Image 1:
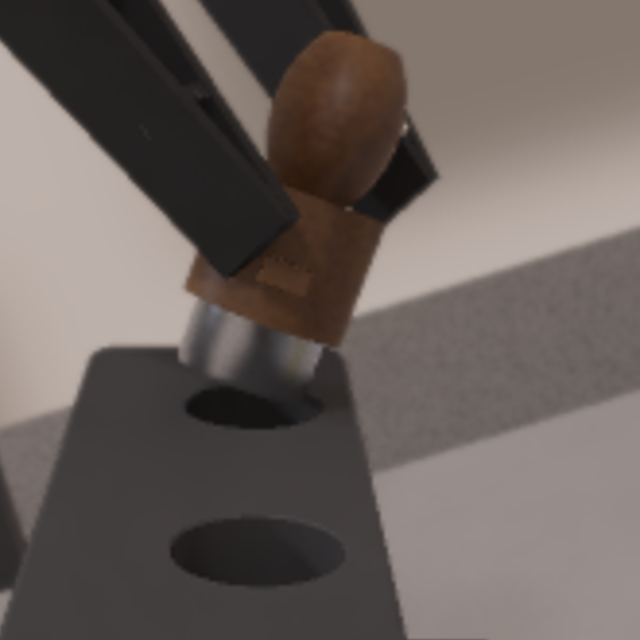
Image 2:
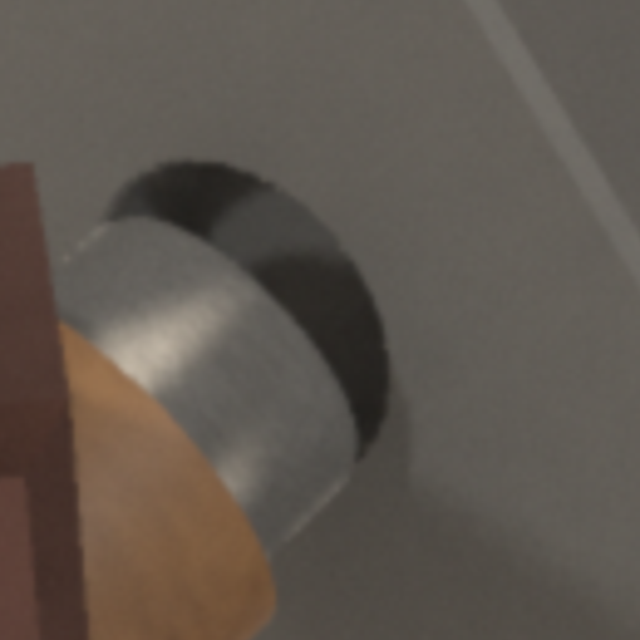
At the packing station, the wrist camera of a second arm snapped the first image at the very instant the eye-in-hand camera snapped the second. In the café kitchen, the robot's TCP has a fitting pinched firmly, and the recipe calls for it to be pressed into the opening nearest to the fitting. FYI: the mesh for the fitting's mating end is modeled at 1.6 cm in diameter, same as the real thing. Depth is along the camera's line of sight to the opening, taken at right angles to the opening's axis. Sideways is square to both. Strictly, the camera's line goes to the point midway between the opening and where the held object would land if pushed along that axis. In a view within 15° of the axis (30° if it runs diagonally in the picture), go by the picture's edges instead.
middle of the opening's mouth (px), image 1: [253, 405]
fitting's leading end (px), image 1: [238, 380]
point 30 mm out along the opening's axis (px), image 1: [255, 154]
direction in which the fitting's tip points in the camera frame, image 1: [-0.35, 0.94, 0.07]
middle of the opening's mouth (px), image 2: [235, 325]
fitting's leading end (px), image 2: [227, 347]
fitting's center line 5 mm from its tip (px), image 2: [152, 418]
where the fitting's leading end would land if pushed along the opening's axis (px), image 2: [266, 319]
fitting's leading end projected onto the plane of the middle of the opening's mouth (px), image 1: [238, 404]
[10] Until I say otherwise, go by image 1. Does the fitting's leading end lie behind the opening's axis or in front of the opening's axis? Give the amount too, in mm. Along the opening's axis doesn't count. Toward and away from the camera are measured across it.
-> 0.4 mm behind
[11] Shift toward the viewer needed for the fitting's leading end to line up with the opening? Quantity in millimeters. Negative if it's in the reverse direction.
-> 0.4
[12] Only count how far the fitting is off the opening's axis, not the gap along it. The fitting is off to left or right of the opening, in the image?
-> Left
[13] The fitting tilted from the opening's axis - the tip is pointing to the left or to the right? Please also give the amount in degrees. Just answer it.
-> 20 degrees left
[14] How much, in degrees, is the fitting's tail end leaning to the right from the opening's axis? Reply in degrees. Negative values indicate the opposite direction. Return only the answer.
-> 20
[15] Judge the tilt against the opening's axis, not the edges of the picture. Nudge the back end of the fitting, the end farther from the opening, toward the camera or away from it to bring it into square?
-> Toward the camera
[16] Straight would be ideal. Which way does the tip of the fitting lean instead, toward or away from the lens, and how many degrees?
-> Toward the lens, 10°
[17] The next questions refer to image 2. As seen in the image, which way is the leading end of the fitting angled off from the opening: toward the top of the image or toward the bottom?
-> top
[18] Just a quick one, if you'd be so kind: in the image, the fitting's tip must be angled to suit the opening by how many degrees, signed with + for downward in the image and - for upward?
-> +6°
